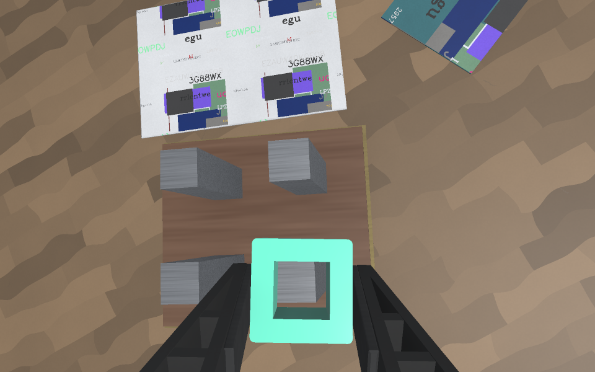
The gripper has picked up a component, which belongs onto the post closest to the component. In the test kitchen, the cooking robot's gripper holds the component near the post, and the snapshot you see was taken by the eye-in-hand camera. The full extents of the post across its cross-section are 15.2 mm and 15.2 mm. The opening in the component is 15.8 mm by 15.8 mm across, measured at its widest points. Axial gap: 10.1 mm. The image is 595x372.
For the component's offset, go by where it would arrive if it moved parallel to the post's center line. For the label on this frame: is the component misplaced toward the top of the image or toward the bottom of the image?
Top

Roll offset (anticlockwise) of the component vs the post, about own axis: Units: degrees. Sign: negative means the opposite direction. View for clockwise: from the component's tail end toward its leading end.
-3
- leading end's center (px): [301, 282]
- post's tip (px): [293, 280]
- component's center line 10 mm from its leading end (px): [301, 286]
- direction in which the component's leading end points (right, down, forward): [0.01, 0.12, 0.99]
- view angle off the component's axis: 6°
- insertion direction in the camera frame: [0.18, 0.11, 0.98]
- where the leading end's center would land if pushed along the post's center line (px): [306, 278]
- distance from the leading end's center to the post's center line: 5 mm
